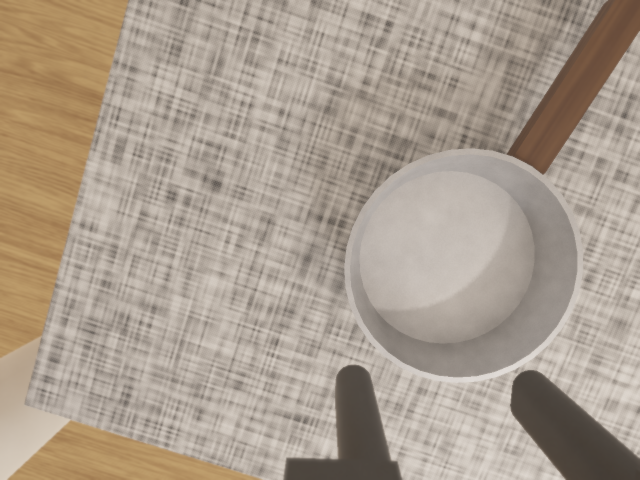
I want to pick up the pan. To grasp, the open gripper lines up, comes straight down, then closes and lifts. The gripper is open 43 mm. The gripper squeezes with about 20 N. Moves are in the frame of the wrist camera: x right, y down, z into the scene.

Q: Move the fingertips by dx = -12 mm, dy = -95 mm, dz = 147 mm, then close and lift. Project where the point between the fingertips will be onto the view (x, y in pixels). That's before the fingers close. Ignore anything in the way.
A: (359, 166)

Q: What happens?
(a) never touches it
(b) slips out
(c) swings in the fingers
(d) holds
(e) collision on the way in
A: e

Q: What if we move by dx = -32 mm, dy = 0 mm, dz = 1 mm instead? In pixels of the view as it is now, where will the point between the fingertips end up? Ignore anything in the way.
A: (335, 389)
